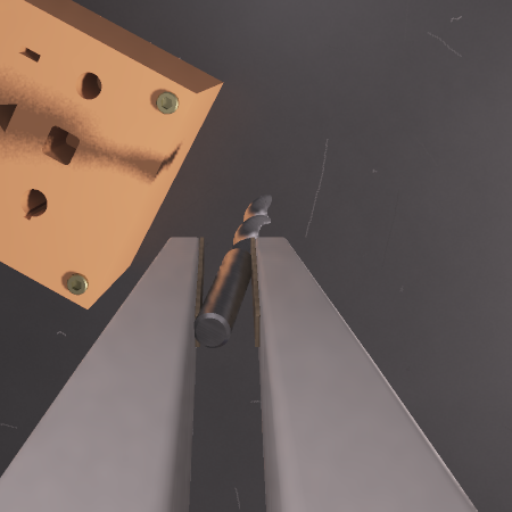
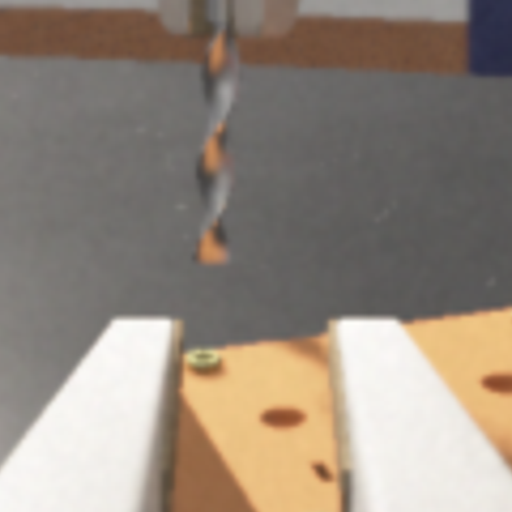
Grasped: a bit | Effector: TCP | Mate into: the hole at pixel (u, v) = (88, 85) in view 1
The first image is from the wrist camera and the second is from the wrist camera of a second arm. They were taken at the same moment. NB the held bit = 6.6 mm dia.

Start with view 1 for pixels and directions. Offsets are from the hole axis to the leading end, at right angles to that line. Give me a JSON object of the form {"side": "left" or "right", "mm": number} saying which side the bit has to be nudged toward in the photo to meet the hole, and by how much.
{"side": "left", "mm": 46}
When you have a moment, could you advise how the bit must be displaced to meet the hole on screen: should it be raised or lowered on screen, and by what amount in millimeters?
Raised, 29 mm
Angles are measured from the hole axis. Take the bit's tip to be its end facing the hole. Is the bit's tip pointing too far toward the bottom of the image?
No
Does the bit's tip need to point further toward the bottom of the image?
Yes
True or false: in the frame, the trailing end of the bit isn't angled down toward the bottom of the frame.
False
